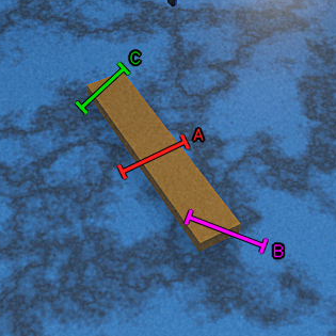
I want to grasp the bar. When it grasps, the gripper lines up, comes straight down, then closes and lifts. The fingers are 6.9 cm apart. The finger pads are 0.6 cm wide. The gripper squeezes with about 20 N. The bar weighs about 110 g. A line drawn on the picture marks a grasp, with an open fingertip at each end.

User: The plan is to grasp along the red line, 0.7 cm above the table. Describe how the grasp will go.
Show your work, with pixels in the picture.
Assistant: Open fingertips: [122, 171] and [185, 141]
Way in: clear.
The fingers overlap it by 0.6 cm from their tips.
Width at the pads: 4.0 cm
Once gripped, the pads press on it head-on.
Weight: about 110 g
Center of mass: [157, 153], 0.3 cm horizontally from the middle of where it's gripped
The pads can hold that.
Answer: It's held firmly, and lifts cleanly.
